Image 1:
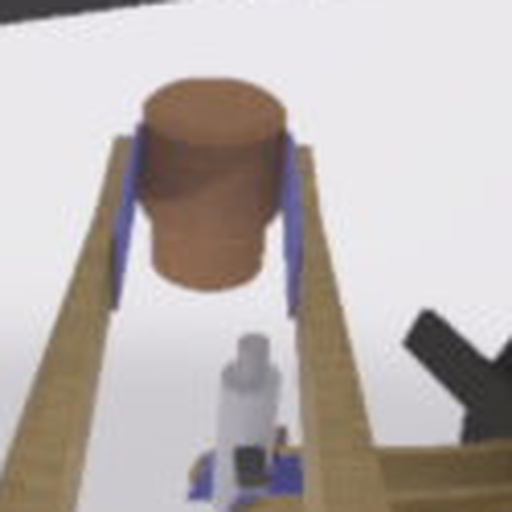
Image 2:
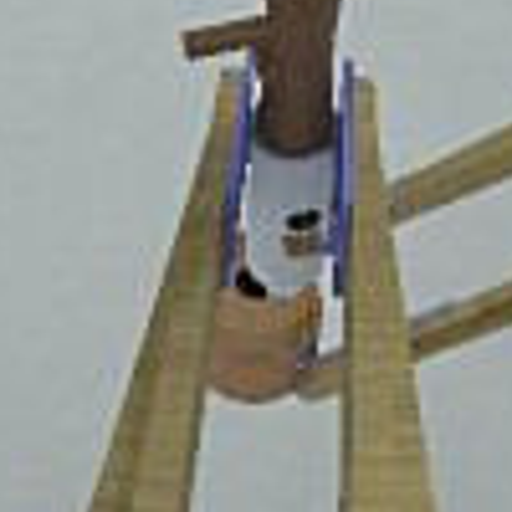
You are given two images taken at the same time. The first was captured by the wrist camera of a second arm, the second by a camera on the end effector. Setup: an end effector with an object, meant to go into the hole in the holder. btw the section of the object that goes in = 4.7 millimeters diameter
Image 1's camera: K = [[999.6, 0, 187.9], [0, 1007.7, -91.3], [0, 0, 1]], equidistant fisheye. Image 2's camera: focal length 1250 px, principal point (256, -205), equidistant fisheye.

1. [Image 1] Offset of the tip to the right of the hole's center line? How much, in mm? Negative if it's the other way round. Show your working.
Tip at (254, 341), hole at (206, 258)
Gap along the axis ≈ 14.2 mm
Pushed straight in, it lands at (261, 262)
Its miss has a component of 54.5 px to the right
Scale that way ≈ 7.32 px/mm
Offset = 54.5 / 7.32 = 7.4 mm
So: 7.4
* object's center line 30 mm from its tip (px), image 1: (241, 480)
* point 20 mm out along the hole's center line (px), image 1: (201, 368)
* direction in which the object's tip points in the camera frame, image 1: [0.03, -0.97, -0.26]
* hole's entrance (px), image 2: (256, 281)
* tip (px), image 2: (282, 281)
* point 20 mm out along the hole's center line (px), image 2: (258, 209)
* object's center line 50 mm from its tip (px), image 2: (300, 35)
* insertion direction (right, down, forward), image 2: [-0.01, 0.74, 0.67]
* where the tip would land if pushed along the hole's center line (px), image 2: (279, 327)
